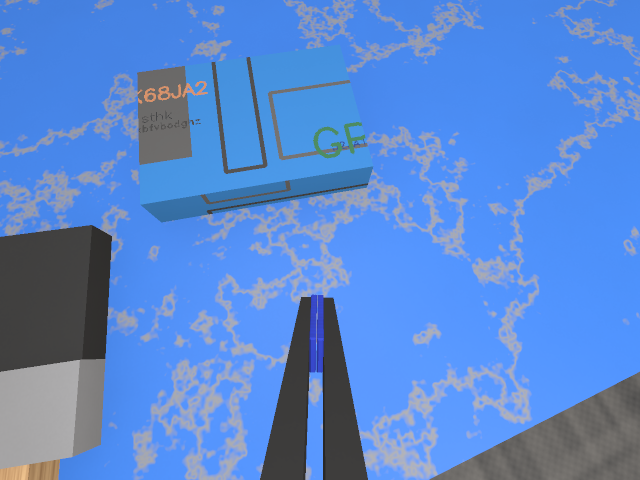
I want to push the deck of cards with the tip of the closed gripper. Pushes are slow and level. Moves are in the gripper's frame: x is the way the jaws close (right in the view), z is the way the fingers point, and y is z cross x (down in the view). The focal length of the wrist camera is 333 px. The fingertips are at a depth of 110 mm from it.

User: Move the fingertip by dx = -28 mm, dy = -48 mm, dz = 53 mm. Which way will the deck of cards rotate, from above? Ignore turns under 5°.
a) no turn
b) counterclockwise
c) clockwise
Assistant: a

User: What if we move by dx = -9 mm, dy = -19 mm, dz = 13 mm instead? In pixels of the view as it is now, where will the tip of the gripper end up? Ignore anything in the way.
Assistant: (291, 242)
